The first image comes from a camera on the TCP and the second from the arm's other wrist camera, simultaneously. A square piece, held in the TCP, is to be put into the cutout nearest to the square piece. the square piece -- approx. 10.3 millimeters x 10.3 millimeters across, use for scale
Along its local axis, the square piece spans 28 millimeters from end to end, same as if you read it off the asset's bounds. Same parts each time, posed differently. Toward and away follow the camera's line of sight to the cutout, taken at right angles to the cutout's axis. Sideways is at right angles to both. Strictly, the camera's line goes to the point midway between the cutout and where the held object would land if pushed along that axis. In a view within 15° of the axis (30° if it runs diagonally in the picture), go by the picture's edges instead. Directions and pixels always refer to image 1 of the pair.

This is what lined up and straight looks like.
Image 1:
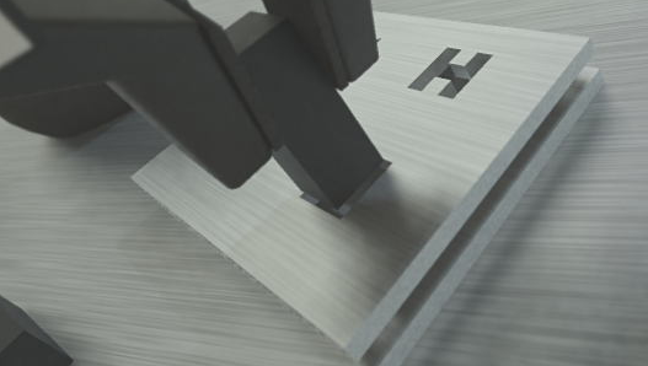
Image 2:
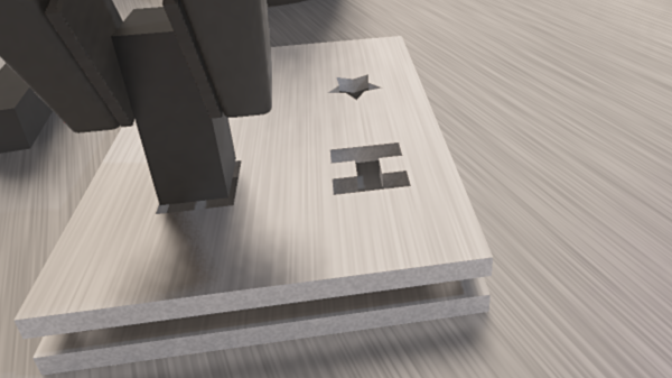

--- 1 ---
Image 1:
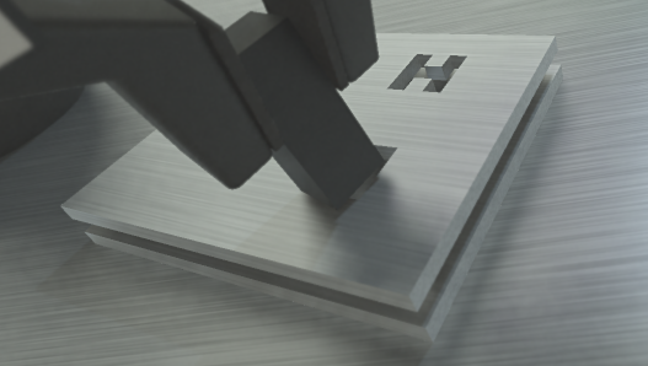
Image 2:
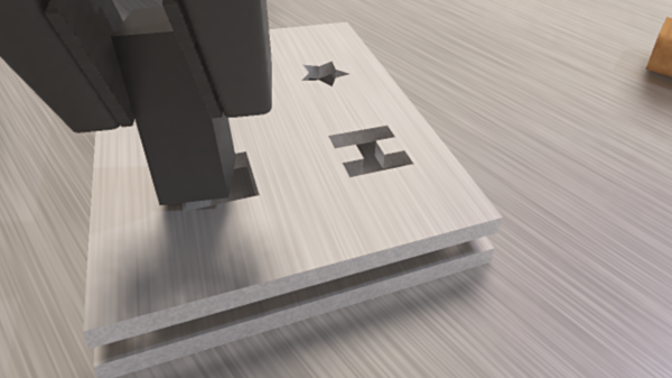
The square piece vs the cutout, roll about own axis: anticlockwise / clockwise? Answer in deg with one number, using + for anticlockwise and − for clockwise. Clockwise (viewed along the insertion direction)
-15
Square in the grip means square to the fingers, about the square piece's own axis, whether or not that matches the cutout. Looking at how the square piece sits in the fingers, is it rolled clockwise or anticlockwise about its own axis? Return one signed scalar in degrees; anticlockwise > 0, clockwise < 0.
0
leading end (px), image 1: (342, 175)

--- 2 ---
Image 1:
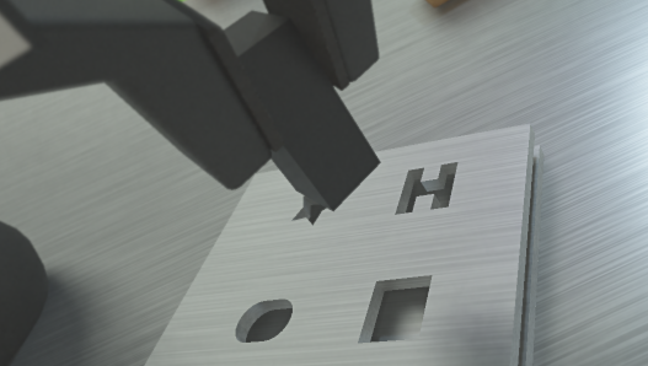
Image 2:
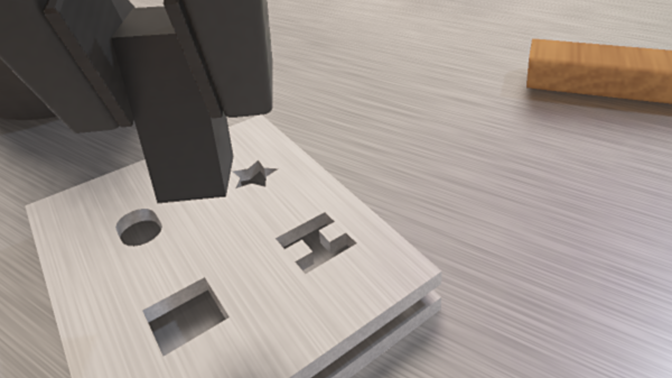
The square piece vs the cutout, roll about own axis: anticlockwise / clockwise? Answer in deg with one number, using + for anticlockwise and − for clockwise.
-31
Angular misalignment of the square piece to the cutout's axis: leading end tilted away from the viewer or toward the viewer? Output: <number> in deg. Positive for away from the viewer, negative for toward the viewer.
1
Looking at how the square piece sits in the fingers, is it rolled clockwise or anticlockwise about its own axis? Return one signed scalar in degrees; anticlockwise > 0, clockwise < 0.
0
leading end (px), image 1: (338, 176)

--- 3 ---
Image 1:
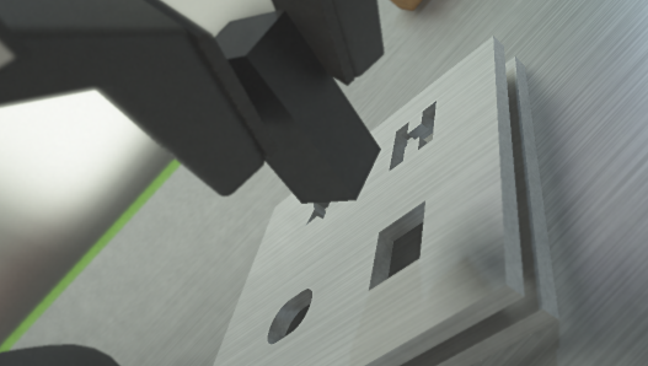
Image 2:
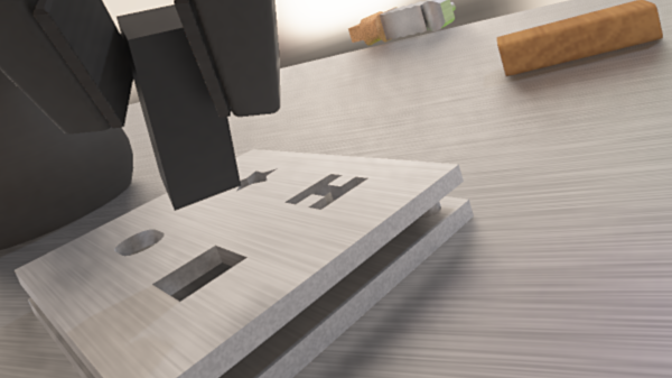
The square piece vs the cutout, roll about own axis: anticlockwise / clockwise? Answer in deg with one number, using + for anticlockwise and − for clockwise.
-15
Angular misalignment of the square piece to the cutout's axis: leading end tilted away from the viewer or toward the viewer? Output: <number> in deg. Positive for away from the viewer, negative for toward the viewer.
17
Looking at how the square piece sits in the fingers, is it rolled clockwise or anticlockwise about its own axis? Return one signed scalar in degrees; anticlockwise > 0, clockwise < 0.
25
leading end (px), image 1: (342, 175)

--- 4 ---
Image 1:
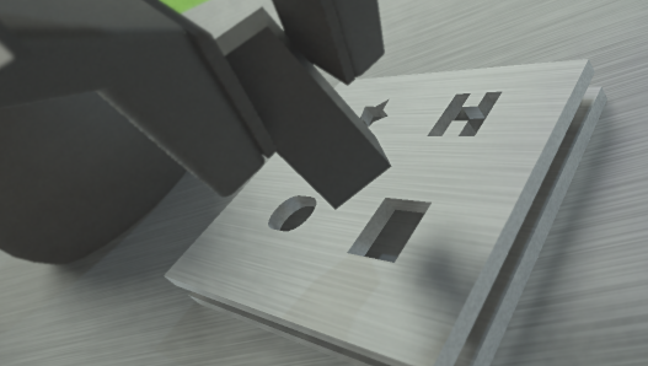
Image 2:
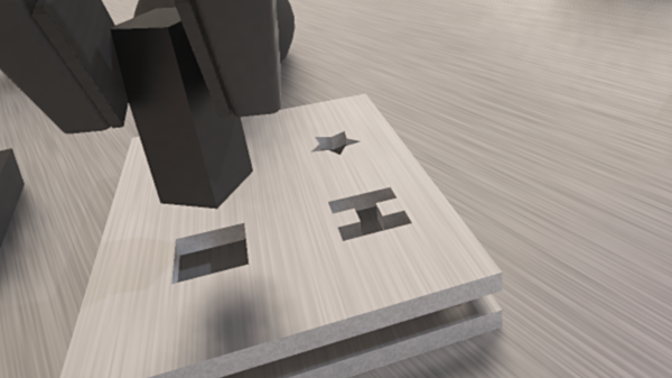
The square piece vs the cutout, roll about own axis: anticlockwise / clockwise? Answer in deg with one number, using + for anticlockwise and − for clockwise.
-35
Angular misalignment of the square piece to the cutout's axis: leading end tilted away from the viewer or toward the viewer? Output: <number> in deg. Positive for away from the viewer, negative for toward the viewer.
1
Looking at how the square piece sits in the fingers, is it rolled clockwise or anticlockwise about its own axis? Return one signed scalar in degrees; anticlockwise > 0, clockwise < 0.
-25
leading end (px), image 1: (356, 171)

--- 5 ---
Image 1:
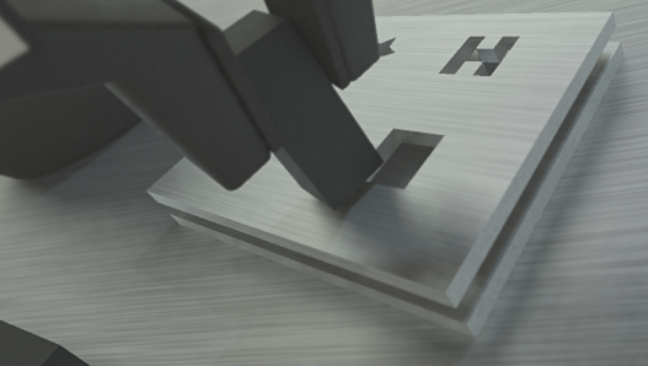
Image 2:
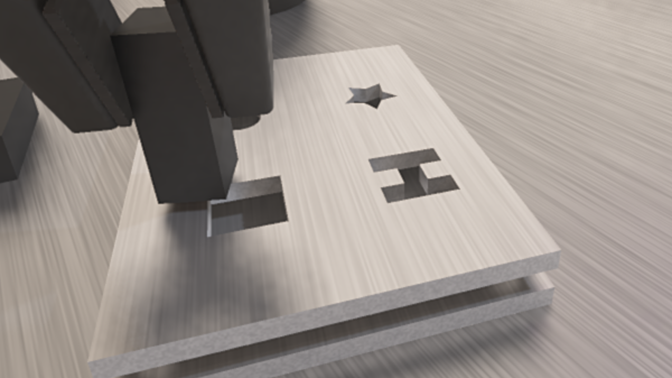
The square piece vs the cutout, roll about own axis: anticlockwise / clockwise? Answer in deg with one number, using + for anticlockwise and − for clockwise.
-12
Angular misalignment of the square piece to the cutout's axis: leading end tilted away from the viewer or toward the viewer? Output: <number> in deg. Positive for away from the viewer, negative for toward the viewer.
1
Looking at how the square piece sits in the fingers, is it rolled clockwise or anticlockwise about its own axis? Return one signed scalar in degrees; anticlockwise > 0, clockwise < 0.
-4
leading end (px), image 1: (342, 175)
